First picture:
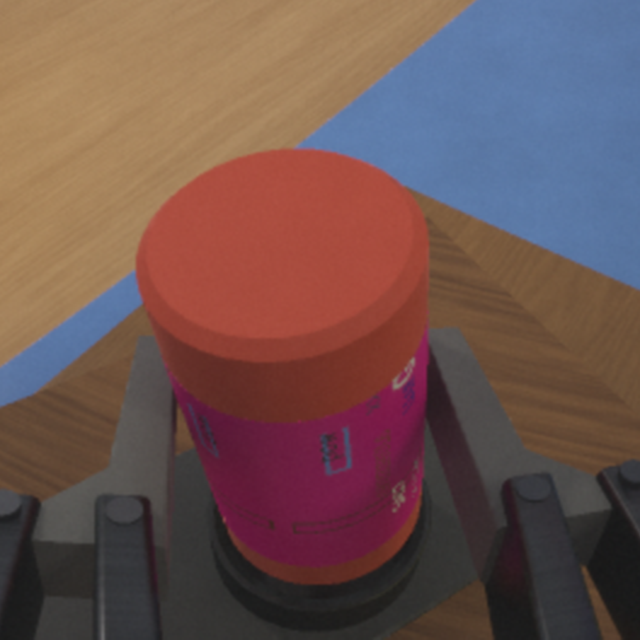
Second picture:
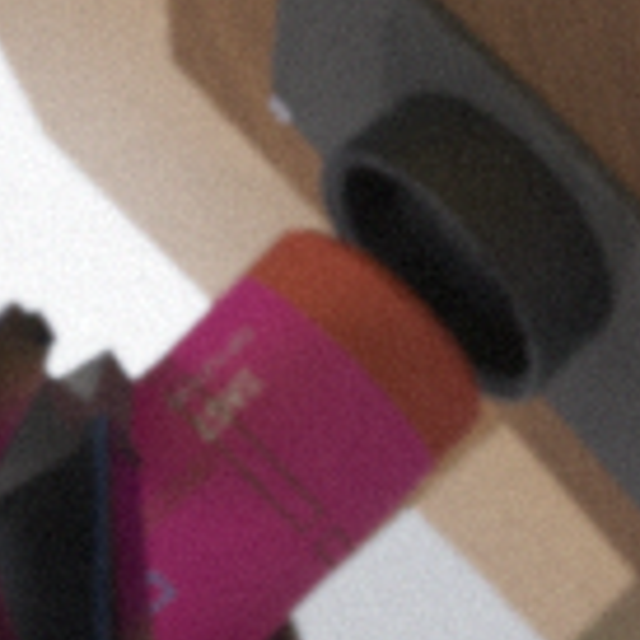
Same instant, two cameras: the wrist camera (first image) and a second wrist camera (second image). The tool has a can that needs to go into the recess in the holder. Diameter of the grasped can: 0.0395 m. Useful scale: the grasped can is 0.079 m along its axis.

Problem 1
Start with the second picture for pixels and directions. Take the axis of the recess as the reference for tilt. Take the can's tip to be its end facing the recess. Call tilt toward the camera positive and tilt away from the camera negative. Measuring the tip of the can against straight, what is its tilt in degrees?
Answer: +4°

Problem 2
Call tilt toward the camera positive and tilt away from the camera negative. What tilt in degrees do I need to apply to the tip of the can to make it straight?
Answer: -4°

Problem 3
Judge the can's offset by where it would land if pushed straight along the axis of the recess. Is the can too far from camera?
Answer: No

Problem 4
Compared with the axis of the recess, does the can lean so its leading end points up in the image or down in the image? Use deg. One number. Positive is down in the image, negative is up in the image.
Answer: -5

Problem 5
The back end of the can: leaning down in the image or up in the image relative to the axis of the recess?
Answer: Down
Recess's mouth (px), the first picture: [320, 509]
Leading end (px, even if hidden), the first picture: [322, 501]
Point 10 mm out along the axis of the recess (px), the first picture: [322, 489]
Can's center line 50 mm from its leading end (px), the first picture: [299, 362]
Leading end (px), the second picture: [389, 319]
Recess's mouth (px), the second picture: [423, 283]
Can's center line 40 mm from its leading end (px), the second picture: [191, 516]
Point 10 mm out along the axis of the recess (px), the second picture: [374, 324]
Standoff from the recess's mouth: 8.2 mm
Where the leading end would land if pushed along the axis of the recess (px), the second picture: [429, 284]
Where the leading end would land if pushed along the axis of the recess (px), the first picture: [320, 517]

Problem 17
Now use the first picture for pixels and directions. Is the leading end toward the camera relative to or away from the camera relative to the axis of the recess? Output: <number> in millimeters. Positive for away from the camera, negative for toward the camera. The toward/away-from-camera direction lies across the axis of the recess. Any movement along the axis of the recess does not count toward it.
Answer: -1.9

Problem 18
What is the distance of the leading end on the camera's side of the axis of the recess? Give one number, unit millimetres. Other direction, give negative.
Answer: +1.9

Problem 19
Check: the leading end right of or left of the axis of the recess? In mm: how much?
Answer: Right, 0.2 mm
